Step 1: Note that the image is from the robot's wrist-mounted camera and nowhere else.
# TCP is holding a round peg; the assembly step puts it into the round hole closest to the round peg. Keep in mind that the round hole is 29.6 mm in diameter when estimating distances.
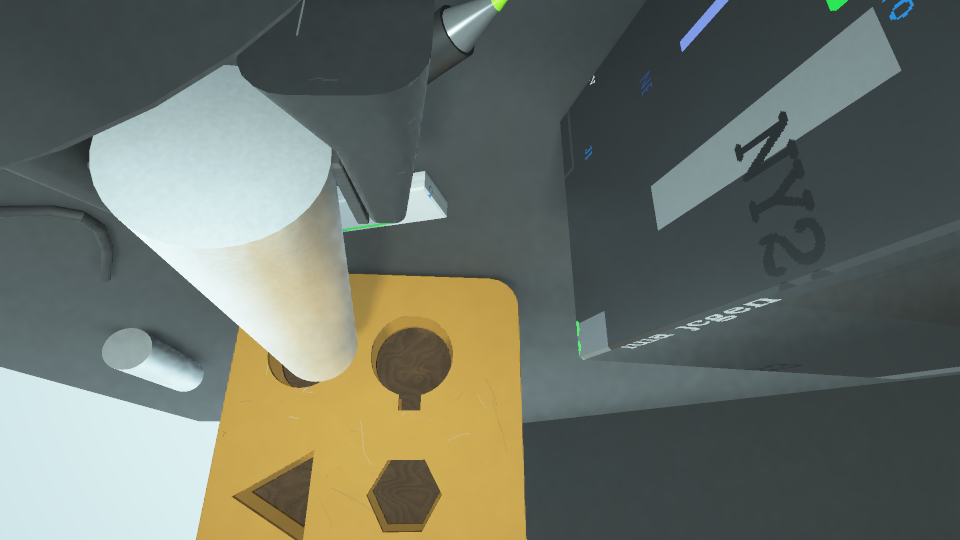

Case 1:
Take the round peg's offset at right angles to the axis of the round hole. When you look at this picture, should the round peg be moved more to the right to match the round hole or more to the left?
left
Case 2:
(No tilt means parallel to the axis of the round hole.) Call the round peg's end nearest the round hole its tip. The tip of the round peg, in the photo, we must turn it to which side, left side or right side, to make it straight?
right
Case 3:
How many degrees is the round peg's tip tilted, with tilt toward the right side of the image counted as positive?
-7.1°
